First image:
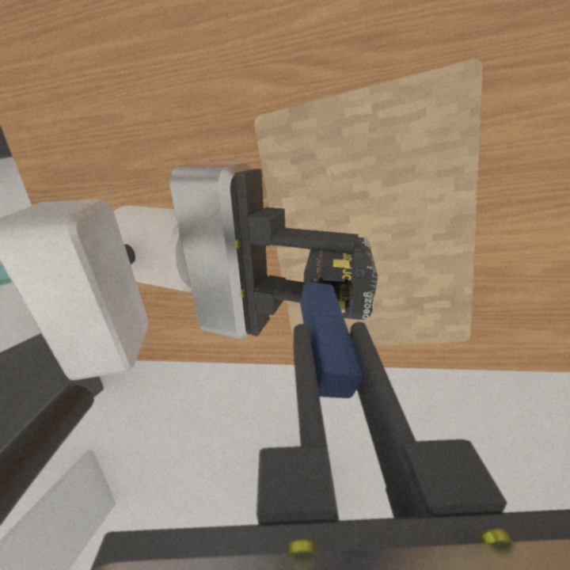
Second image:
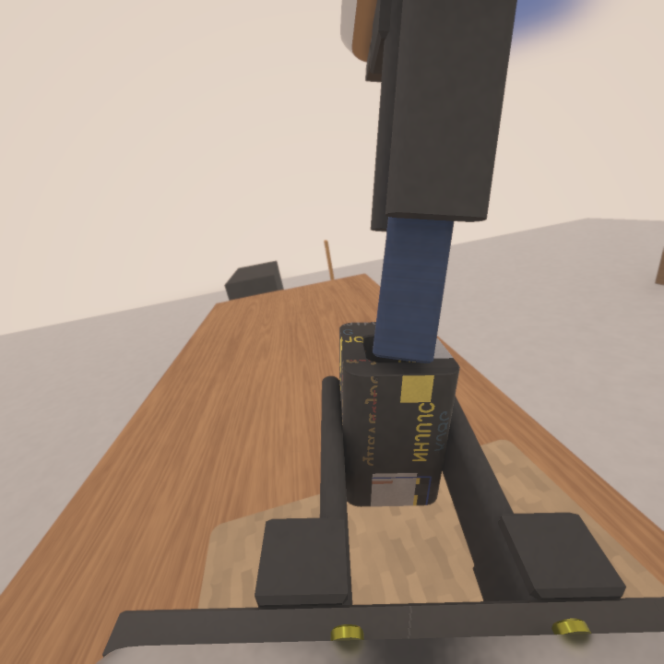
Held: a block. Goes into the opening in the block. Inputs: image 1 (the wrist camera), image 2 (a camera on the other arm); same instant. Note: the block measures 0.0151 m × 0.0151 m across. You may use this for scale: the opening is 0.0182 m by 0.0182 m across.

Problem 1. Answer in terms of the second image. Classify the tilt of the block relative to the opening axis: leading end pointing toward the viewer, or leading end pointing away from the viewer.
Toward

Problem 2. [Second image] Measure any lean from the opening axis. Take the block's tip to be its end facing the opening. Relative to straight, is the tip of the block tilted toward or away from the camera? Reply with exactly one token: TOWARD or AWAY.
TOWARD

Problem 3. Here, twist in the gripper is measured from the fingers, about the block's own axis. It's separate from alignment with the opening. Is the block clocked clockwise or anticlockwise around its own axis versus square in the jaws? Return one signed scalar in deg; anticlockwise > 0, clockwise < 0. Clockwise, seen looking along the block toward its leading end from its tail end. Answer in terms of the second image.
-12

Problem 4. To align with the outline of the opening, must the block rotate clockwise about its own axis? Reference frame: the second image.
No

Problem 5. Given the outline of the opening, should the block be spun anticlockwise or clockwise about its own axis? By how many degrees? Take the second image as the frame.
12° anticlockwise

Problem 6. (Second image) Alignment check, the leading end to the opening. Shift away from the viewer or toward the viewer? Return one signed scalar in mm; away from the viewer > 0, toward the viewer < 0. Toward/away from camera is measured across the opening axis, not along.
9

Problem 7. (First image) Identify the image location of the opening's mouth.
(333, 294)

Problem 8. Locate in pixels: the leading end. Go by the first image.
(316, 294)

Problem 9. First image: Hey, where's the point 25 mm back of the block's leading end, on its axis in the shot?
(324, 328)

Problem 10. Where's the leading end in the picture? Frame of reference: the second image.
(401, 354)

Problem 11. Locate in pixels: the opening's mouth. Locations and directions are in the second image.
(394, 347)

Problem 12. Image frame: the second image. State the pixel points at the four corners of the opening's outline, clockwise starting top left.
(361, 335), (417, 334), (435, 361), (368, 362)

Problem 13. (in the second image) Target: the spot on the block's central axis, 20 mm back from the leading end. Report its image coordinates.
(411, 279)

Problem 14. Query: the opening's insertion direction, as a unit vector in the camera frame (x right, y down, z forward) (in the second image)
[0.01, 0.92, 0.39]

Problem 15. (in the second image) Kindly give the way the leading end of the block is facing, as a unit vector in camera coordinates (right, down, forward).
[-0.09, 0.98, 0.16]

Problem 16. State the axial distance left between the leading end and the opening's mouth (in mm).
2

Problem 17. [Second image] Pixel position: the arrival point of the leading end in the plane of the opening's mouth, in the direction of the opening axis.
(400, 361)

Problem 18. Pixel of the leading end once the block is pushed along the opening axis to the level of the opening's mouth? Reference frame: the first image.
(316, 292)

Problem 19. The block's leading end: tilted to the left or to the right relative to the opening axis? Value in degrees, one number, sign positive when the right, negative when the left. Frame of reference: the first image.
-14
